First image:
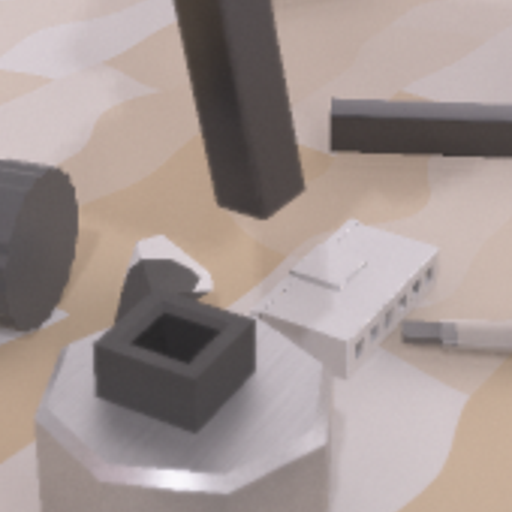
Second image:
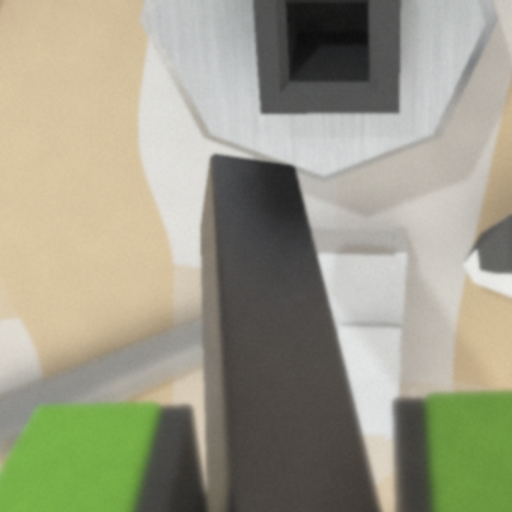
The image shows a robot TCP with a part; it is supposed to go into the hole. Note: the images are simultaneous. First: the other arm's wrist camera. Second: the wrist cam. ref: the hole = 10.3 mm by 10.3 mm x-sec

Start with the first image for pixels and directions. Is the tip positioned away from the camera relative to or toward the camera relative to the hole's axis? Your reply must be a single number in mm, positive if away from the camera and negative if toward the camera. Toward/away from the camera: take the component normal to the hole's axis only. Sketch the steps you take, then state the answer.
The first image: tip at (261, 197), hole at (174, 331)
The second image: tip at (248, 200), hole at (328, 45)
Let g be the gap along the axis, d the offset away from the first image's camera, and s the offset to the right in the first image
s ≈ 13.2 mm
In the first image it looks 19.6 mm out along the axis: 0.83 g + 0.56 d - 0.02 s = 19.6
In the second image it looks -7.9 mm across the axis (right is positive): 0.59 d - 0.81 s = -7.9
Solving: g = 20.7 mm, d = 4.7 mm
=> 4.7

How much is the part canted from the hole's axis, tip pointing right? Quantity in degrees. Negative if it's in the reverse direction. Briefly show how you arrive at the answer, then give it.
Tip at (261, 197)
30 mm back along its center line: (225, 16)
If it were straight, that would be at (262, 10)
The difference has a component of 37.3 px left
At about 7.1 px/mm, that's 37.3 / 7.1 = 5.3 mm
Its rear end leans asin(5.3 / 30) = 10° that way, so its tip points right
=> 10

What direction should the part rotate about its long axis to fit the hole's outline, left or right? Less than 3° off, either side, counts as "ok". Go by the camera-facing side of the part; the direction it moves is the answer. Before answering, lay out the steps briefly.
Across its tip, its midline runs from (239, 213) to (282, 181)
Matched to the hole, that would run from (245, 214) to (276, 180)
So it's rolled about 12° left
=> Right

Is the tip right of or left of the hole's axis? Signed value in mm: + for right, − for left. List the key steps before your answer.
Tip at (261, 197), hole at (174, 331)
Gap along the axis ≈ 20.7 mm
Pushed straight in, it lands at (260, 314)
Its miss has a component of 85.6 px right
Scale that way ≈ 6.49 px/mm
Offset = 85.6 / 6.49 = 13.2 mm
=> 13.2

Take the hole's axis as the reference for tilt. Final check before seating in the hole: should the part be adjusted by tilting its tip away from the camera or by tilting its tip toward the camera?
It should be adjusted by tilting its tip 2° toward the camera.

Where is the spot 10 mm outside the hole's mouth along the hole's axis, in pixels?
(173, 275)

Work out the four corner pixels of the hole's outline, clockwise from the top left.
(128, 338), (164, 306), (221, 324), (186, 358)

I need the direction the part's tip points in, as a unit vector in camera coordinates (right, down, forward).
[0.20, 0.88, 0.43]

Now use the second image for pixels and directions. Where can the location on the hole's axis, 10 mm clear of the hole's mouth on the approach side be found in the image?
(325, 75)

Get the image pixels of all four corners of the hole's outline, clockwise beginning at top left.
(284, 4), (369, 4), (369, 85), (288, 85)

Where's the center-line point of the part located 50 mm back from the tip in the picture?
(278, 434)

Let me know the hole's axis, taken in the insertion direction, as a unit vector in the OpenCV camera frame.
[-0.01, -0.59, 0.81]

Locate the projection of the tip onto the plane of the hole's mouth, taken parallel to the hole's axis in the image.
(261, 126)

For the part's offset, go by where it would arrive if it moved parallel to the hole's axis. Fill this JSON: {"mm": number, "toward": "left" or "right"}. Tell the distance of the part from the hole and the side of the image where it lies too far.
{"mm": 7.1, "toward": "left"}

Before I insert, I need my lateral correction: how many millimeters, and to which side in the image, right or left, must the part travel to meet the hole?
7.1 mm, right
